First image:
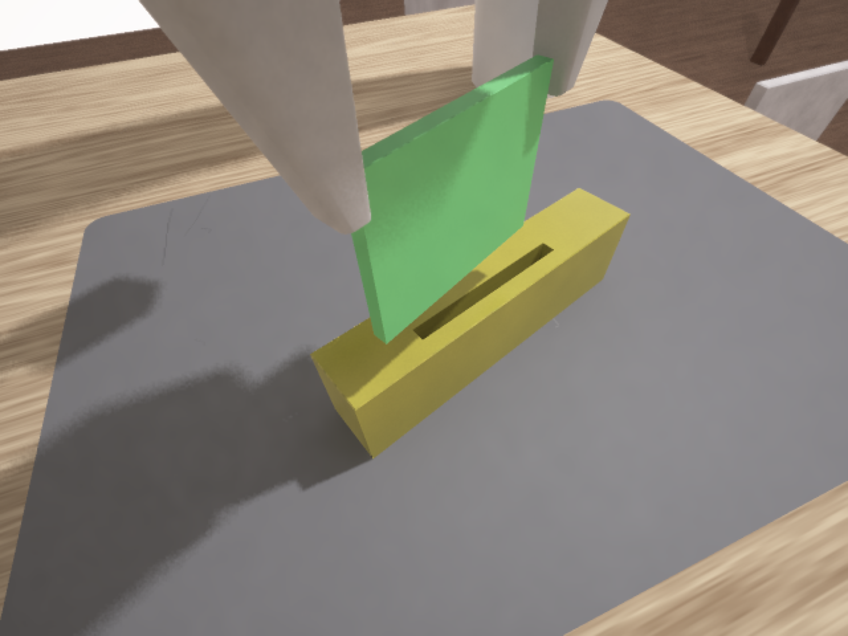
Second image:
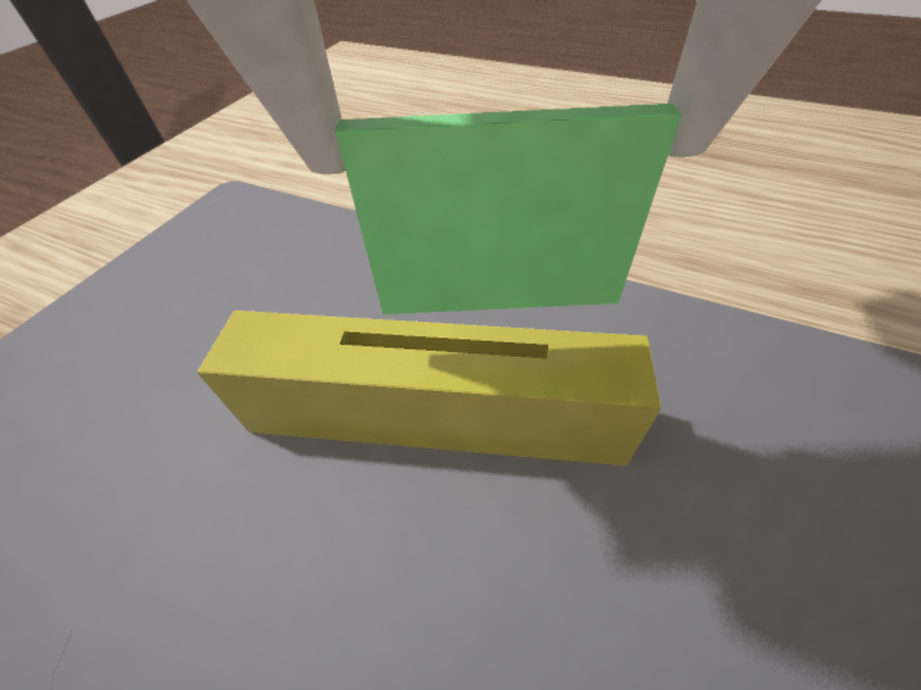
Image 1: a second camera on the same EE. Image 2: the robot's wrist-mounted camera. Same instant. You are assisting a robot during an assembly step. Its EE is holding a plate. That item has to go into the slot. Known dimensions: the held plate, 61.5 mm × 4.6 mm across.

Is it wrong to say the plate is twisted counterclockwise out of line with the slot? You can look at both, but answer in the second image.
No
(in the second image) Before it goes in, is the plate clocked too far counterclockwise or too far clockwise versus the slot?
counterclockwise
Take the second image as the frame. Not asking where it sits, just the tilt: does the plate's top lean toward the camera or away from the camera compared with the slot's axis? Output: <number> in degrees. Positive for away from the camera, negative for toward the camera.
0
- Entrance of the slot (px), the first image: [488, 286]
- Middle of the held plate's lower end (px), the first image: [456, 275]
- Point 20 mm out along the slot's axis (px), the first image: [494, 240]
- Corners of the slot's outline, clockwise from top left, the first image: [412, 329], [543, 242], [554, 249], [422, 340]
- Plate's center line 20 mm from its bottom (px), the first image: [458, 218]
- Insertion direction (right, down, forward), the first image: [0.03, 0.62, 0.78]
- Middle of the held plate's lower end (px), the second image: [499, 303]
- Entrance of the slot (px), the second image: [442, 344]
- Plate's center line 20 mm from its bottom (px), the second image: [502, 241]
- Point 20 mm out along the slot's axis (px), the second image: [437, 296]
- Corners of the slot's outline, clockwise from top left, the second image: [344, 331], [548, 344], [548, 358], [339, 344]
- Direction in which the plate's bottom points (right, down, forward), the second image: [0.03, 0.62, 0.78]
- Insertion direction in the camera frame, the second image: [0.03, 0.62, 0.78]
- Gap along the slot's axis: 17.3 mm
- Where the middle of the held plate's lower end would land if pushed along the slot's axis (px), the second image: [498, 344]
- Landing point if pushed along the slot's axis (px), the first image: [455, 313]
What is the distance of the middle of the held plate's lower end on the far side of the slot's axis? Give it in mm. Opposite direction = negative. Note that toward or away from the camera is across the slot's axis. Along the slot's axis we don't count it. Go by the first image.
-12.8
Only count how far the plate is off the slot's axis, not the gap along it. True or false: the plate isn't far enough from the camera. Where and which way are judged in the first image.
True
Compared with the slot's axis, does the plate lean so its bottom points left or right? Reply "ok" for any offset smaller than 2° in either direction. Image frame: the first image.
ok
